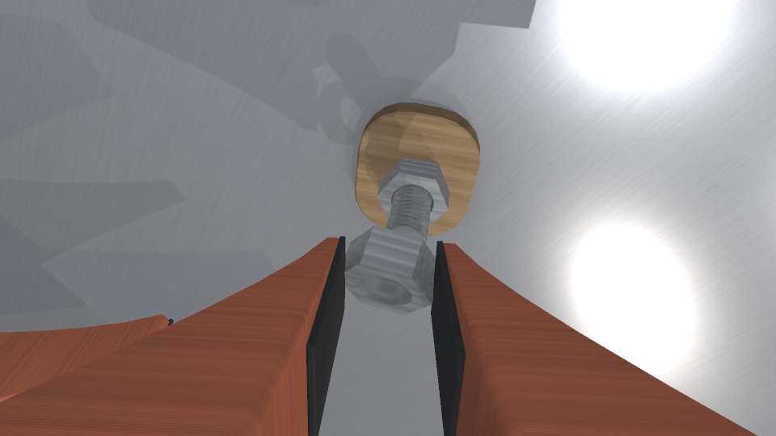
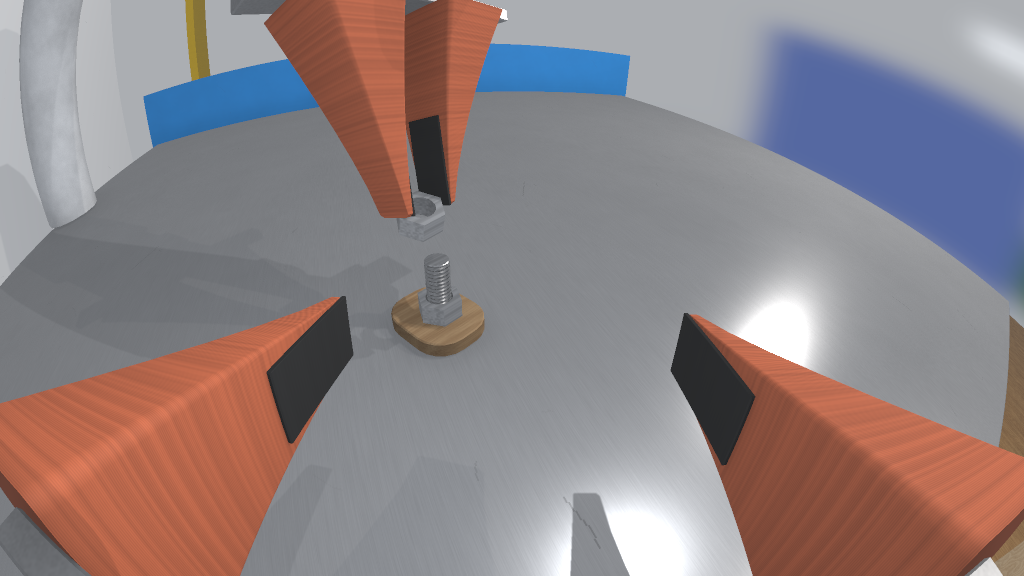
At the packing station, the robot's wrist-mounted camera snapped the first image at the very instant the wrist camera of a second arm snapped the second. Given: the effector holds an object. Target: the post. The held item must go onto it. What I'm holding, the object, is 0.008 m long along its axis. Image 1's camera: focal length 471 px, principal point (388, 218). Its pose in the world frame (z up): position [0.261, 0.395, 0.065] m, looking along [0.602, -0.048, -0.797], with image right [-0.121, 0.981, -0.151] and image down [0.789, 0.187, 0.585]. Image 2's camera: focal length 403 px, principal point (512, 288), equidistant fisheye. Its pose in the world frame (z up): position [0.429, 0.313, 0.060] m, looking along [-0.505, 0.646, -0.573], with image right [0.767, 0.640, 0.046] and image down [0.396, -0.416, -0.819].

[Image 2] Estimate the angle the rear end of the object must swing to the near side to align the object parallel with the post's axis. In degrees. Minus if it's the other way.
-18

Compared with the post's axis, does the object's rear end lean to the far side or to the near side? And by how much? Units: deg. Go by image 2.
18° to the near side

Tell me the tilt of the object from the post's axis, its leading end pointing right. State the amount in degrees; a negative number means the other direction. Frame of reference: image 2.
-7

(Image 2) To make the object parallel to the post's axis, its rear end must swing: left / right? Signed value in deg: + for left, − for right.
7

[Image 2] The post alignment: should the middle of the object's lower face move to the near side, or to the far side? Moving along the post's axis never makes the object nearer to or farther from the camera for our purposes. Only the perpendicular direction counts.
Near side

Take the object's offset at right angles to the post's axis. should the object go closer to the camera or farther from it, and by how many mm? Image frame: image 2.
closer to the camera, 5 mm

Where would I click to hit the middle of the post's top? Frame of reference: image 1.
(404, 244)

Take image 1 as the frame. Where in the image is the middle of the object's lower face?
(395, 253)

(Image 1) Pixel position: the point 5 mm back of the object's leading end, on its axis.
(388, 274)

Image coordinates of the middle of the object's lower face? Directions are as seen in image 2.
(419, 224)

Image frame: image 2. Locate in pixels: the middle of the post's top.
(436, 259)

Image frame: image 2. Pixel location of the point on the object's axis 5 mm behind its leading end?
(420, 214)

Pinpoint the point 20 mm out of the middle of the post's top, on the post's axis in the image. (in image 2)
(434, 209)

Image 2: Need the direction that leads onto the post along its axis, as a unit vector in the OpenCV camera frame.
[-0.05, 0.82, 0.57]

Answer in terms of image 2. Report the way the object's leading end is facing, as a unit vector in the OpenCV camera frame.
[-0.22, 0.61, 0.76]

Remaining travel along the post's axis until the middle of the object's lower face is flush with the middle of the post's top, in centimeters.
1.2 cm

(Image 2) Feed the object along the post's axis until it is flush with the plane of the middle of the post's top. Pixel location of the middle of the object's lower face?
(421, 253)

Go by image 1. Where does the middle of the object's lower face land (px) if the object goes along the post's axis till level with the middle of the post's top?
(403, 216)

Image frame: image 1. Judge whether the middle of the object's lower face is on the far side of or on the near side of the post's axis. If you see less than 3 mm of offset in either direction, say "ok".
Near side

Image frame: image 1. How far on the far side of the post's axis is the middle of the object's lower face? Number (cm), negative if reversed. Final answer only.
-0.8
